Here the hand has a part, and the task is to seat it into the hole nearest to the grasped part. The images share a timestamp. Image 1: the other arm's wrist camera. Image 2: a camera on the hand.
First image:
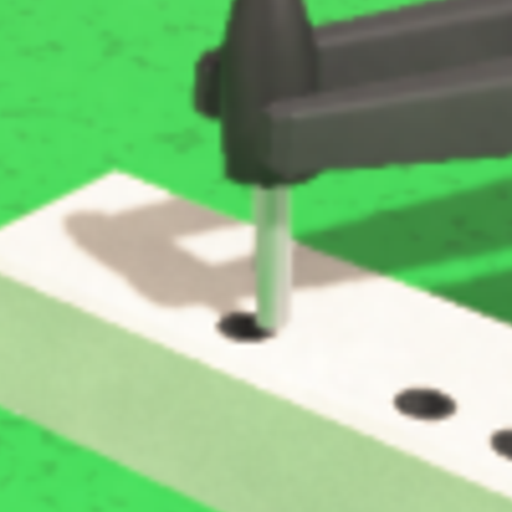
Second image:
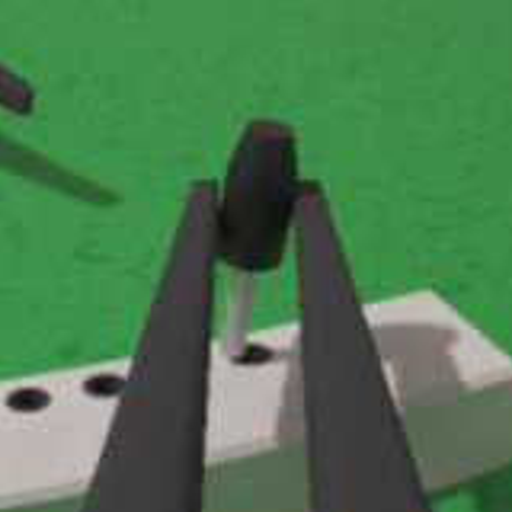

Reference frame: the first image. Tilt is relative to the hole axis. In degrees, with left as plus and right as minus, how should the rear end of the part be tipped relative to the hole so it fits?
-5°

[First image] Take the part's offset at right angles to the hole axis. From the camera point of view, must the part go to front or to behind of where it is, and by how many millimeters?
To behind, 1.7 mm

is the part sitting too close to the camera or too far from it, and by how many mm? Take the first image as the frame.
too close to the camera, 1.7 mm

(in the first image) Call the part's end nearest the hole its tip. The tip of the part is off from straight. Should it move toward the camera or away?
away

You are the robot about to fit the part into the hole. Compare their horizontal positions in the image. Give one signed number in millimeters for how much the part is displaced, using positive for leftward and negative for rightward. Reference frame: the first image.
-3.1 mm
